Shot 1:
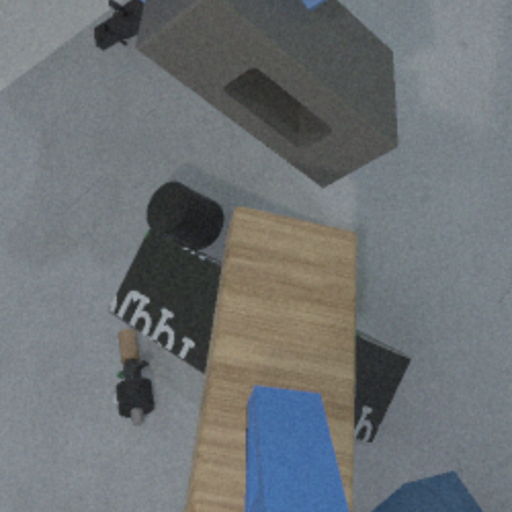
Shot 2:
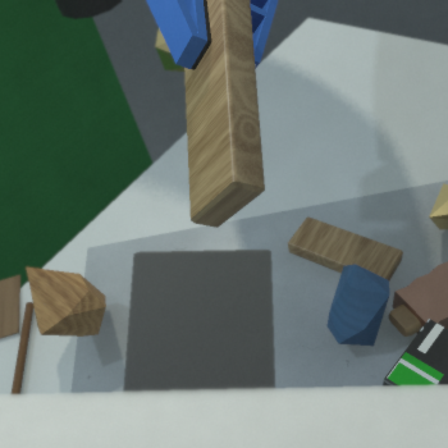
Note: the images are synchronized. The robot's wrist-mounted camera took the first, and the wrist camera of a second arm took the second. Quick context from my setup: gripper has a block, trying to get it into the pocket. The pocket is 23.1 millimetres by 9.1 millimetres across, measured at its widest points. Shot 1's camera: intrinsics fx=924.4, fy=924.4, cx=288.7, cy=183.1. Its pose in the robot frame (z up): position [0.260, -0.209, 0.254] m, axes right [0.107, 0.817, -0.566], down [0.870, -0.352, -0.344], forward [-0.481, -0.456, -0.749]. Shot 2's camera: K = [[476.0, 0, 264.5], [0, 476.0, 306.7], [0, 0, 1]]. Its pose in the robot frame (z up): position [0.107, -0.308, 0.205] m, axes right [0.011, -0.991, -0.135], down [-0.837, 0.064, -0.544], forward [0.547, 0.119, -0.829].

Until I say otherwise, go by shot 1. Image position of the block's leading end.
[292, 231]
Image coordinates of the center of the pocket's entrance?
[279, 110]
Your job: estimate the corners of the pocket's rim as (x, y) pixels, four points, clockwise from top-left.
[220, 88], [254, 65], [335, 130], [301, 150]
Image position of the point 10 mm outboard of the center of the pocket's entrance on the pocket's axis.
[276, 147]
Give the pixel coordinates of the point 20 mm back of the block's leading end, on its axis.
[284, 319]
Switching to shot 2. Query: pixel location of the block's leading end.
[225, 209]
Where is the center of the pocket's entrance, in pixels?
[223, 310]
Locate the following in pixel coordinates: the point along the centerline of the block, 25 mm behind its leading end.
[220, 115]
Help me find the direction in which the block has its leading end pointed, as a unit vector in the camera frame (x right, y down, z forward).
[0.07, 0.97, -0.23]
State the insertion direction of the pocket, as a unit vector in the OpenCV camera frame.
[0.02, 0.94, -0.33]
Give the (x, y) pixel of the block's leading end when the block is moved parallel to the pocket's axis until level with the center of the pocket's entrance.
[225, 318]
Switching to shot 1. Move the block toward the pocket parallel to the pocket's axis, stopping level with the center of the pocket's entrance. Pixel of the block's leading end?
[296, 123]
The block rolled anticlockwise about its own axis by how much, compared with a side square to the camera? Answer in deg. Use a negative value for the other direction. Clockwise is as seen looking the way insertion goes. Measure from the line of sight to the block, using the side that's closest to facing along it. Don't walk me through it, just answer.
-11
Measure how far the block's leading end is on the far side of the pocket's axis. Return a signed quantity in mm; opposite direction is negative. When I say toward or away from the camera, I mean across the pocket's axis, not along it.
3.6
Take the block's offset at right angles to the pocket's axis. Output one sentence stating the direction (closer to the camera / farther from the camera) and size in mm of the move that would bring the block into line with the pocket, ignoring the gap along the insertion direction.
Move it 3.6 mm closer to the camera.
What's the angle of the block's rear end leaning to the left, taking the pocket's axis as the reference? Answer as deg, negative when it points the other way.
2
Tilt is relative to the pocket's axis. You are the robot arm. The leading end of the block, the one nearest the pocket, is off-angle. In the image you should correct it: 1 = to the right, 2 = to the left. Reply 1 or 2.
2
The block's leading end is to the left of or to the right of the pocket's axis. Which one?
right
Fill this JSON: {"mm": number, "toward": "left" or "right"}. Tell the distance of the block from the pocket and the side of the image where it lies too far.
{"mm": 3.6, "toward": "right"}
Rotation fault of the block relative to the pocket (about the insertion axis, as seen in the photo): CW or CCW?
CCW
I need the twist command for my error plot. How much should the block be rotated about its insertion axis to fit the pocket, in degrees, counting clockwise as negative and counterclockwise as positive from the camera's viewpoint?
-33°
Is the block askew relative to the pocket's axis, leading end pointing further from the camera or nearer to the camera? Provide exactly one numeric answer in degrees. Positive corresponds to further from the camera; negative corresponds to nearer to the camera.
6
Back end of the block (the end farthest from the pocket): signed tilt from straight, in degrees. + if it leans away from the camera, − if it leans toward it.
-6°
